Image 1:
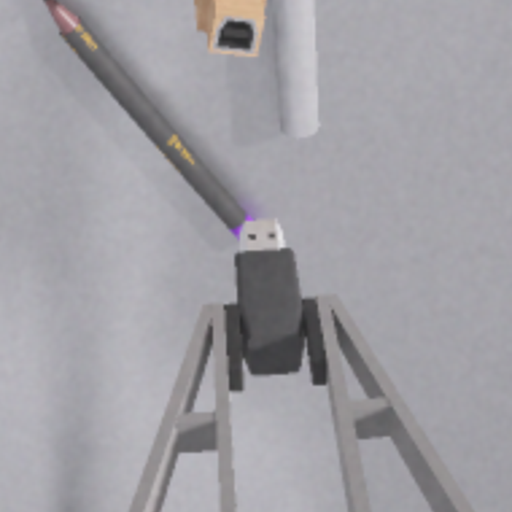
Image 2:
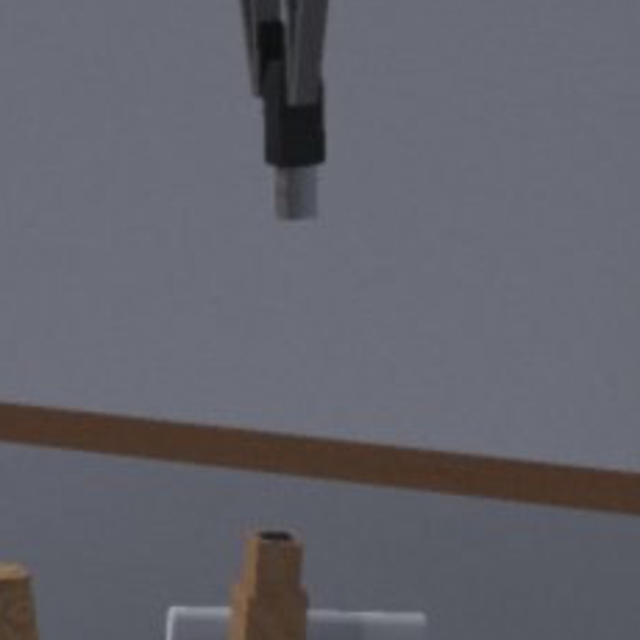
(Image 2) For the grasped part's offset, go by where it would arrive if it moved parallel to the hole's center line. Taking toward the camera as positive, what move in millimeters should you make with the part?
-2.1 mm

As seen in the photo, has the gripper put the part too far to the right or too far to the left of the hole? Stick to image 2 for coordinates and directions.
It has put it too far to the left.

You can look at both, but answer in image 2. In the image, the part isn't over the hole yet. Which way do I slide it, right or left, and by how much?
Right, 1.5 mm

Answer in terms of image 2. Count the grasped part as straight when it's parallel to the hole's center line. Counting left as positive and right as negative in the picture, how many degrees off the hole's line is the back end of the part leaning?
6°

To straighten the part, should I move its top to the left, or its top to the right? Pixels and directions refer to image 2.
Top to the right

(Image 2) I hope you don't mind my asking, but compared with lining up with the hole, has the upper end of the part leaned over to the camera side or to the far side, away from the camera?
Camera side
